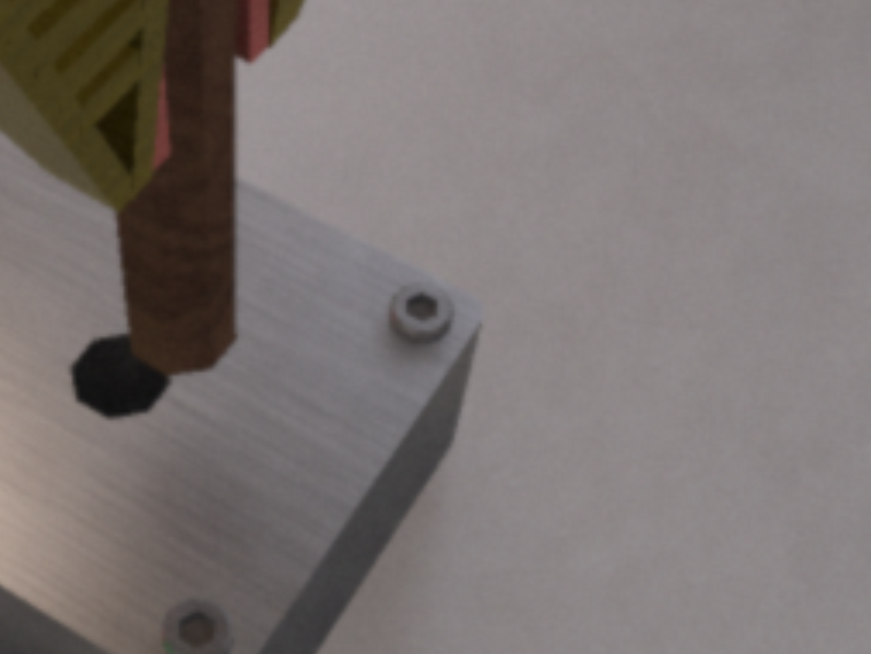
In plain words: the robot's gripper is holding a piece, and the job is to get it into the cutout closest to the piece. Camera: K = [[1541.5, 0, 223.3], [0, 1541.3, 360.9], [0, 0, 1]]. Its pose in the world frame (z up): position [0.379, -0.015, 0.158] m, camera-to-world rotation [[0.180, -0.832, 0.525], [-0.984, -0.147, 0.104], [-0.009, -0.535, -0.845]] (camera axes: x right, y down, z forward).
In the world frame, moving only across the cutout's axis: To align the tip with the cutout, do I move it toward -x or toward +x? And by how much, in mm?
+x, 3.3 mm
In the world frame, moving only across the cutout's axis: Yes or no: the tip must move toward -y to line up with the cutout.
No
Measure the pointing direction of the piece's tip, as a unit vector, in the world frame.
[0.00, 0.00, -1.00]
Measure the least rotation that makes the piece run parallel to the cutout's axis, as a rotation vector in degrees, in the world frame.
[0, 0, 0]
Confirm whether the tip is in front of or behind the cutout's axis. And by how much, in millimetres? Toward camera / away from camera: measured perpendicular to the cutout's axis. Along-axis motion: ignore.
In front, 5.3 mm
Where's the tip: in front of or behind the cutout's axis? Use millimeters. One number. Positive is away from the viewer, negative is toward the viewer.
-5.3
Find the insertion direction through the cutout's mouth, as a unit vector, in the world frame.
[0.00, 0.00, -1.00]
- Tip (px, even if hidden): x=181, y=333
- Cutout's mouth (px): x=120, y=375
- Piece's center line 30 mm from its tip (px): x=169, y=113
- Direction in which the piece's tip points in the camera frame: [0.01, 0.54, 0.84]
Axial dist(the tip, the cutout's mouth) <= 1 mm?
No
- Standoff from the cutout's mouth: 14.6 mm
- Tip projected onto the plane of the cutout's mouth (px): x=186, y=414
